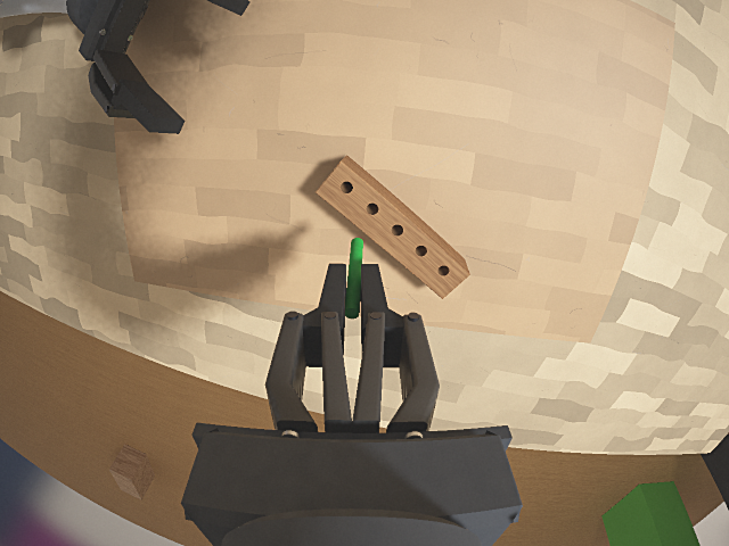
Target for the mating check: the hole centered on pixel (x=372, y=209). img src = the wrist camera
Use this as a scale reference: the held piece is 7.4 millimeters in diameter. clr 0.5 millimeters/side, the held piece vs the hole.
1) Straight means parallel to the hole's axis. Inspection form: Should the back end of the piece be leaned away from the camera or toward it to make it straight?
The back end should be leaned 11° toward the camera.
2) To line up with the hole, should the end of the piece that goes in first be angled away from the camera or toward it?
away
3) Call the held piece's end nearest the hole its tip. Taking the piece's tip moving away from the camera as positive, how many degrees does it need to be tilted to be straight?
11°
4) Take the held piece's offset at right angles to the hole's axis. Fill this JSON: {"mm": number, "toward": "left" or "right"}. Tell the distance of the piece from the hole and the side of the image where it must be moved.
{"mm": 3.2, "toward": "right"}
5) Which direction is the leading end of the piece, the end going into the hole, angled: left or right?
left
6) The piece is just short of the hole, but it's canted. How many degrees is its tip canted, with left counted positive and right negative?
+7°
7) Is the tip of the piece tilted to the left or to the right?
The tip is tilted to the left.
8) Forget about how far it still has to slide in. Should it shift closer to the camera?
Yes
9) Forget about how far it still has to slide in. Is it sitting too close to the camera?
No
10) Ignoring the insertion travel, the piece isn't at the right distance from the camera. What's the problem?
It's too far from the camera.
